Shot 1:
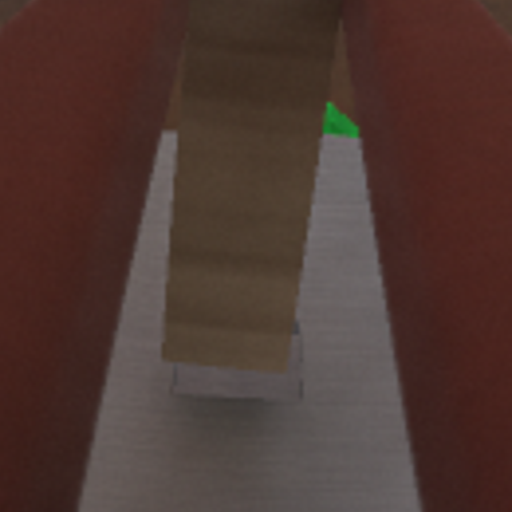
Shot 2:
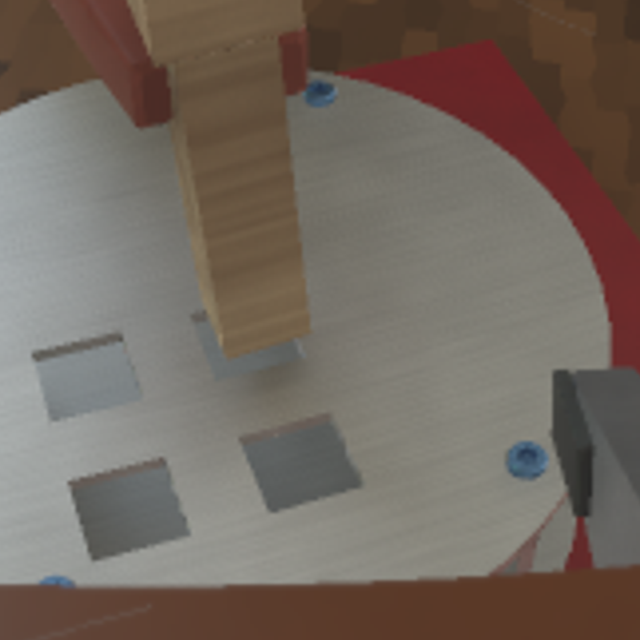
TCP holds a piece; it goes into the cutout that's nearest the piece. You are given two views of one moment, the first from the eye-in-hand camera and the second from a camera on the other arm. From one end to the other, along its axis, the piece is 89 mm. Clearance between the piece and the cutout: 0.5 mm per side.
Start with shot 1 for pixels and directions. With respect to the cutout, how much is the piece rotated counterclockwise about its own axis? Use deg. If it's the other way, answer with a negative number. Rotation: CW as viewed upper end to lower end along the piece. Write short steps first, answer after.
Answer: Across its lower end, its midline runs from [167, 322] to [285, 334]
Matched to the cutout, that would run from [167, 322] to [285, 334]
So it's rolled about 0°
Final answer: 0

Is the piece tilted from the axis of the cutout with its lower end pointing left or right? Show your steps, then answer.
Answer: Lower end at [226, 329]
30 mm back along its center line: [248, 132]
If it were straight, that would be at [229, 129]
The difference has a component of 18.9 px right
At about 9.3 px/mm, that's 18.9 / 9.3 = 2.0 mm
Its upper end leans asin(2.0 / 30) = 4° that way, so its lower end points left
Final answer: left
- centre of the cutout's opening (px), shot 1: [238, 356]
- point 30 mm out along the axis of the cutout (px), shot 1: [242, 165]
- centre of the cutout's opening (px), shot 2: [246, 335]
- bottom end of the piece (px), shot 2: [255, 315]
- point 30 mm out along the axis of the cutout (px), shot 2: [239, 203]
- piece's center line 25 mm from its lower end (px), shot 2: [238, 206]
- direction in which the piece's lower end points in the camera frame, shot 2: [0.05, 0.79, 0.62]
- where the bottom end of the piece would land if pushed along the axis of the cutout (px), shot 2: [256, 334]
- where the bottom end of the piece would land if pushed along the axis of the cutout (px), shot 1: [226, 354]
